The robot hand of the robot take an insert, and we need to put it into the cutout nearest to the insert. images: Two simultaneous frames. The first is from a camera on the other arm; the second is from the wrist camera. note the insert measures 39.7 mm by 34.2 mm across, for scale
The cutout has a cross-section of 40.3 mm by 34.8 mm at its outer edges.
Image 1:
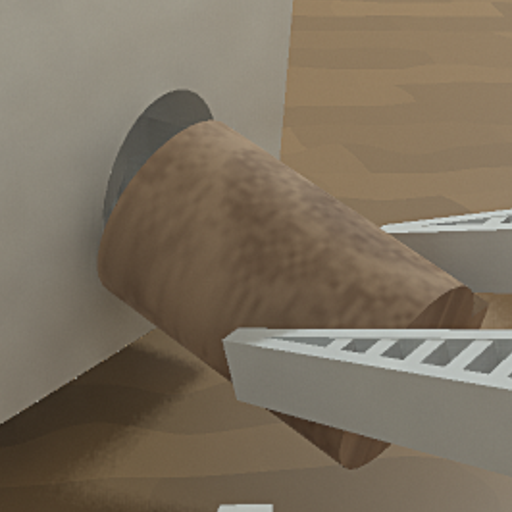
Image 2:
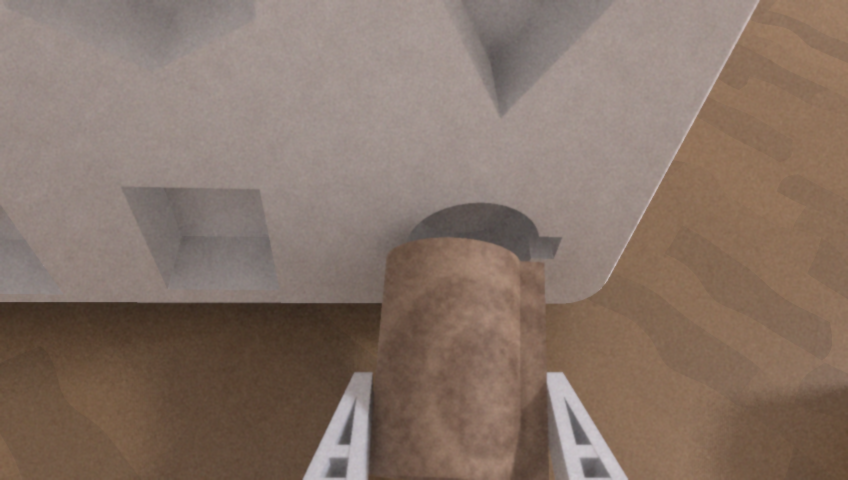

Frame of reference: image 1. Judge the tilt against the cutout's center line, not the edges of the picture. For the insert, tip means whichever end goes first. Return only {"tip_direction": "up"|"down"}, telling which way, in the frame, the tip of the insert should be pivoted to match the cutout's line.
{"tip_direction": "down"}
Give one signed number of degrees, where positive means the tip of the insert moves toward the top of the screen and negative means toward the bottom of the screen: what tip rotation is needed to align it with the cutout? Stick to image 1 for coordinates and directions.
-16
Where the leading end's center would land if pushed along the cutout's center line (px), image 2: (451, 248)
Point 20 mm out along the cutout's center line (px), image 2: (479, 313)
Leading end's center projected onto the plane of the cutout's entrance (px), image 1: (144, 200)
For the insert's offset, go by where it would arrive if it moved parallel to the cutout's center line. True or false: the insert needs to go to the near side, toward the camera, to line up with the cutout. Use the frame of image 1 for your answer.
False
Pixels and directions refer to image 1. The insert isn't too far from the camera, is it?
No, it isn't.
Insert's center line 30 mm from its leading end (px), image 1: (304, 304)
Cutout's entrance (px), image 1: (162, 187)
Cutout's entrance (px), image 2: (472, 247)
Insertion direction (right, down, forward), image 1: [-0.87, -0.23, 0.44]
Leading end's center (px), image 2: (452, 264)
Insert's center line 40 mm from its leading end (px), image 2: (445, 427)
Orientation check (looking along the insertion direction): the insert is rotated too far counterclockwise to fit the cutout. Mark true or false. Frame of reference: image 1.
True
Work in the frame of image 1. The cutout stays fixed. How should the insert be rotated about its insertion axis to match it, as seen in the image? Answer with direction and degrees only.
clockwise 4 degrees
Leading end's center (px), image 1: (168, 207)
